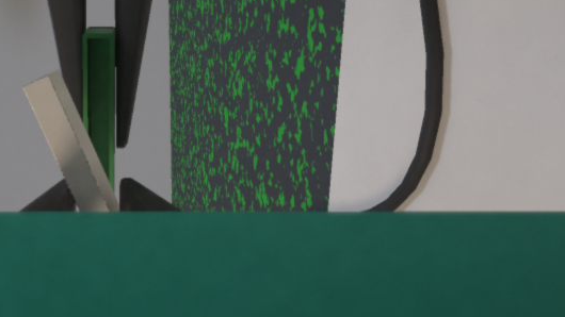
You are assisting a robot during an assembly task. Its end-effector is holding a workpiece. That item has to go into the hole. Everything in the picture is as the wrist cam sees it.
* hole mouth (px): (98, 152)
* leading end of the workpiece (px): (97, 182)
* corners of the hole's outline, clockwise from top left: (87, 38), (109, 38), (108, 254), (88, 254)
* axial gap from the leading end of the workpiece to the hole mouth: 11.7 mm
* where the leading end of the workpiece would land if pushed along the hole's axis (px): (99, 169)
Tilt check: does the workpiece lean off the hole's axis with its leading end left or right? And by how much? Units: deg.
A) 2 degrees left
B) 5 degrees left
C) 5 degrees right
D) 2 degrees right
A
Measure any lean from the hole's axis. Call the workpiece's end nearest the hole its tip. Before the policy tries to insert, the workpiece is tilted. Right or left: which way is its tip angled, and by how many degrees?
Left, 2 degrees
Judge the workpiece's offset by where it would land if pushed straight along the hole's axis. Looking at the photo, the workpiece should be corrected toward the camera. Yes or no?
Yes
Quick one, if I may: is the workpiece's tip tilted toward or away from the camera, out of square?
Away
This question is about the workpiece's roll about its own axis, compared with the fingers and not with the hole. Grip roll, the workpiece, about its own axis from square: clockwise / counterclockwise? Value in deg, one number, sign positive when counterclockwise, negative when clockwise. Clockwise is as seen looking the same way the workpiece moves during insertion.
24
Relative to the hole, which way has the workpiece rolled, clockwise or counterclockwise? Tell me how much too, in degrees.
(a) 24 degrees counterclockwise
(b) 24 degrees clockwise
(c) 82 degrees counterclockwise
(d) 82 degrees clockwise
a
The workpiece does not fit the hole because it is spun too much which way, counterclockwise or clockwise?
counterclockwise
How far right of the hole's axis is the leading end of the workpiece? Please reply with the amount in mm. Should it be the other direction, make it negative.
1.0
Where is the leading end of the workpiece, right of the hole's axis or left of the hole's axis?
right
